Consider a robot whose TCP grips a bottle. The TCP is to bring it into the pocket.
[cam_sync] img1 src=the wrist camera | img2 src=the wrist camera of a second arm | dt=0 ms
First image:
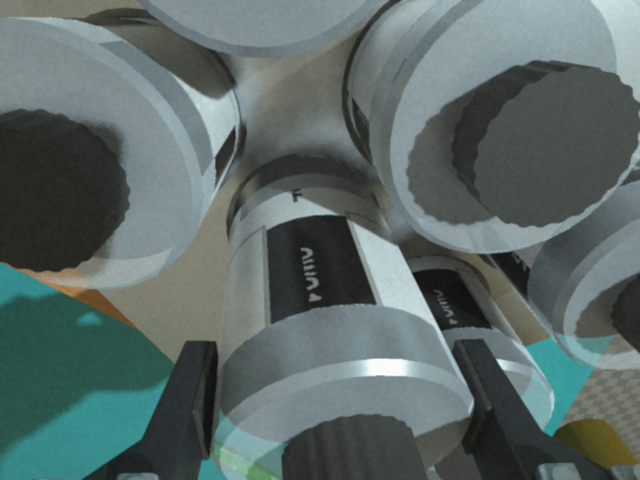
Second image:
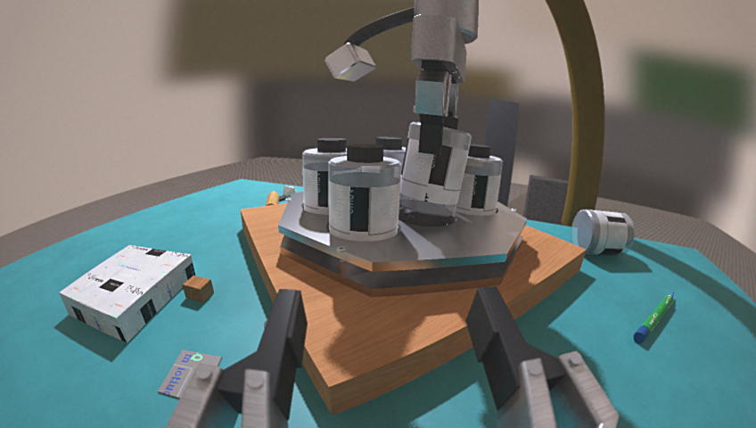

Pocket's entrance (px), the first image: (307, 231)
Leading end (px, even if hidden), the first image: (307, 240)
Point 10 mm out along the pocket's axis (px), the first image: (308, 244)
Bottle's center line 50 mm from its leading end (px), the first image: (328, 345)
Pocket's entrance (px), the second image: (424, 214)
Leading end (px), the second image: (425, 207)
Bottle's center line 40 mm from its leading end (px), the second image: (433, 167)
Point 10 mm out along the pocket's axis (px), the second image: (425, 205)
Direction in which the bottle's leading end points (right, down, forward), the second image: [-0.17, 0.95, 0.26]
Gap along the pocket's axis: 8 mm
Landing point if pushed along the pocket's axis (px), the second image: (424, 214)
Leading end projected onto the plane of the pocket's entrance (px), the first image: (307, 231)
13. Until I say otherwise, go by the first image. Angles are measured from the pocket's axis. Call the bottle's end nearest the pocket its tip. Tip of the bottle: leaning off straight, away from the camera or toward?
Toward
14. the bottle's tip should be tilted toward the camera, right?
no
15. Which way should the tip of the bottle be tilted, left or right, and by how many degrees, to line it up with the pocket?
Right, 5 degrees
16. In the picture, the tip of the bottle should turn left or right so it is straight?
right
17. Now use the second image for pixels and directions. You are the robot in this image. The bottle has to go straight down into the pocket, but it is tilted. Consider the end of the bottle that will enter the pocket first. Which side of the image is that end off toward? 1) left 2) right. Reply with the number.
1
